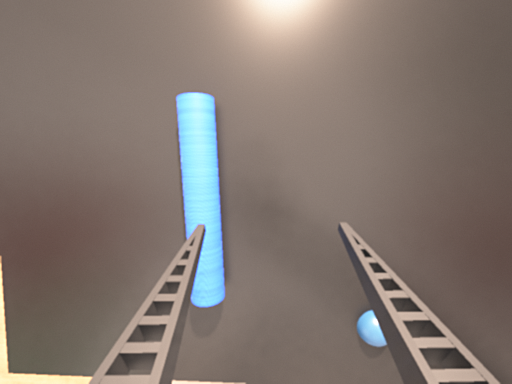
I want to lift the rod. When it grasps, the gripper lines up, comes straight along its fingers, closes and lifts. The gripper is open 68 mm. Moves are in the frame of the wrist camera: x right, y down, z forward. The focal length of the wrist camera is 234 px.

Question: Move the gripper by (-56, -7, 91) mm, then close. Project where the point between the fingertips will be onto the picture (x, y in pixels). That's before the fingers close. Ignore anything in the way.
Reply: (203, 204)

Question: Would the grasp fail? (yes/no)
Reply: no
